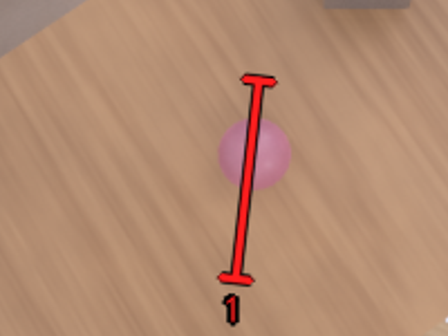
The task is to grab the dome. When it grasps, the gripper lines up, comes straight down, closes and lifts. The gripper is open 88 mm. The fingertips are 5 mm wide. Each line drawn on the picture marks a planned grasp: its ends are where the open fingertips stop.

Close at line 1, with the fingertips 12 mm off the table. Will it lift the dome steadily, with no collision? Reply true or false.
false
